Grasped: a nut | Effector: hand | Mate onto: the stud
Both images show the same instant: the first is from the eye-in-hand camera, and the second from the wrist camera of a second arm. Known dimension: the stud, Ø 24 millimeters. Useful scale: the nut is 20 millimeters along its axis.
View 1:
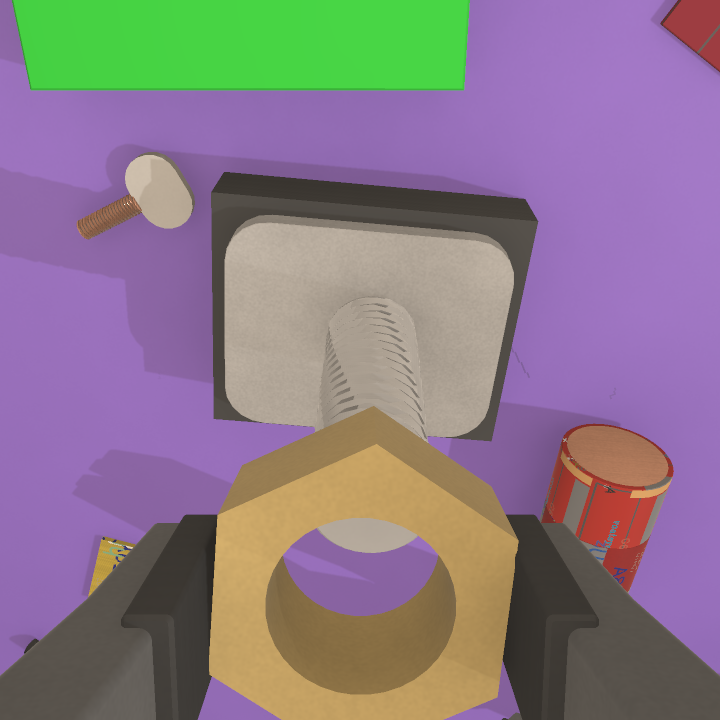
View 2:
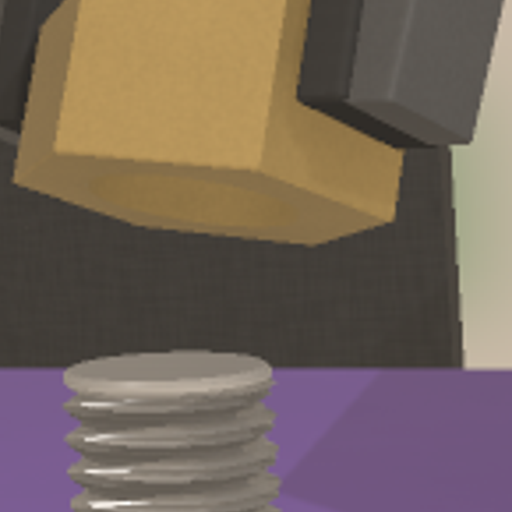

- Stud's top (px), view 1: (370, 508)
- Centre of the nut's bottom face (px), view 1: (360, 542)
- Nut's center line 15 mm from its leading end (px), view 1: (360, 588)
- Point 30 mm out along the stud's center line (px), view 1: (369, 643)
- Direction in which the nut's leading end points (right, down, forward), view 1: [0.00, -0.18, 0.98]
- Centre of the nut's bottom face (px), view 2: (191, 201)
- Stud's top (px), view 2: (165, 365)
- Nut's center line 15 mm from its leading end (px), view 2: (211, 79)
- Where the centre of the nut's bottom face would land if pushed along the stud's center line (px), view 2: (202, 354)
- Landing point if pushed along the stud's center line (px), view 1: (362, 470)

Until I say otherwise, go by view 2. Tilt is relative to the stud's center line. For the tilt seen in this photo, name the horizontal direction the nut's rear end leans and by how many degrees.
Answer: Right, 13°

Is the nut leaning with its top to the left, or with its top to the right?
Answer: Top to the right

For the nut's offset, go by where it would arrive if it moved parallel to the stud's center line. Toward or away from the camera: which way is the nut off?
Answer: Away from the camera

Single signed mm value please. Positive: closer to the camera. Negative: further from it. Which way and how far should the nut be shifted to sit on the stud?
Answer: 8

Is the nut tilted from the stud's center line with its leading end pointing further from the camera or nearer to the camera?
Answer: Nearer

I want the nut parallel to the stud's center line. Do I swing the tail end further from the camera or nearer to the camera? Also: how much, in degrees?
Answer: 15° nearer

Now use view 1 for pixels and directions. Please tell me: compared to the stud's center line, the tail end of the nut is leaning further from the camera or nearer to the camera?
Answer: Nearer

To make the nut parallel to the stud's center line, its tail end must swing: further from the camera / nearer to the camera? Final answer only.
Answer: Further
